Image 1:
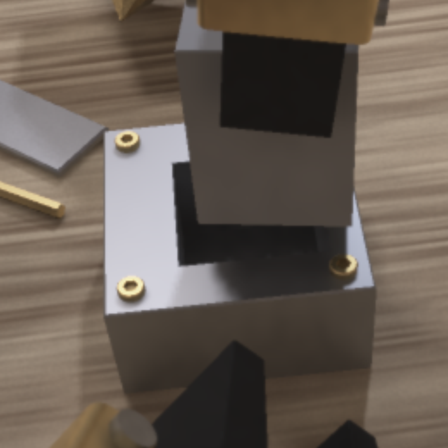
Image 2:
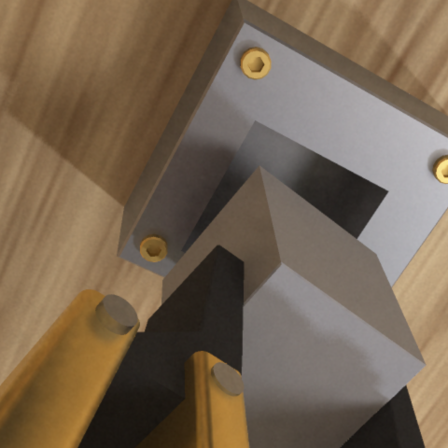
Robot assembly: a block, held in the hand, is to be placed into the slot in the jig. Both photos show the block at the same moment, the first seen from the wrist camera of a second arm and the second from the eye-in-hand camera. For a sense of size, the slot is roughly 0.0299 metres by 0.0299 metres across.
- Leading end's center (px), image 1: [279, 172]
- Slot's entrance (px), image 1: [248, 204]
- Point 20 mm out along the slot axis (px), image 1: [242, 127]
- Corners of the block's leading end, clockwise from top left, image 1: [214, 123], [356, 124], [352, 227], [198, 224]
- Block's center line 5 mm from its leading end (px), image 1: [279, 153]
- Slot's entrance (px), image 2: [284, 221]
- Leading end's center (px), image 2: [269, 266]
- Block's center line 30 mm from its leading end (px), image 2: [286, 351]
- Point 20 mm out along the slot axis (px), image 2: [296, 267]
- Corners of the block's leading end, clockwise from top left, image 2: [259, 164], [376, 253], [278, 355], [162, 279]
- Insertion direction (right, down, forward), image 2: [-0.08, -0.49, 0.87]
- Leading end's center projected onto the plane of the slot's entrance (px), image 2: [266, 248]
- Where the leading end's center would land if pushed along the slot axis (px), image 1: [281, 202]
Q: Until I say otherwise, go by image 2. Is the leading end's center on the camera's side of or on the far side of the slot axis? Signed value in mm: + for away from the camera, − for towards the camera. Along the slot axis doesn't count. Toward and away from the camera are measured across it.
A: 5
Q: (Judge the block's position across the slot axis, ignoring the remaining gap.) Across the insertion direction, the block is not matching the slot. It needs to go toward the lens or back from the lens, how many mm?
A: Toward the lens, 5 mm.
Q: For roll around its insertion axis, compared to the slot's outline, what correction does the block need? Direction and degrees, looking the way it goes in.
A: Counterclockwise 10°
